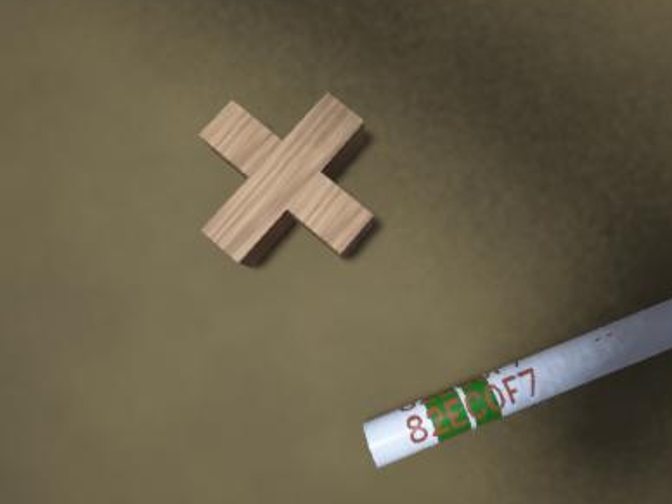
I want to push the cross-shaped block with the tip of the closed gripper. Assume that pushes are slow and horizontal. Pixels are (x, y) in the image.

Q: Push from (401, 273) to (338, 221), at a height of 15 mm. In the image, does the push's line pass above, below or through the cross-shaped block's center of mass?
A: Through it

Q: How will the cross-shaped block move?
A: It slides along with almost no turn.
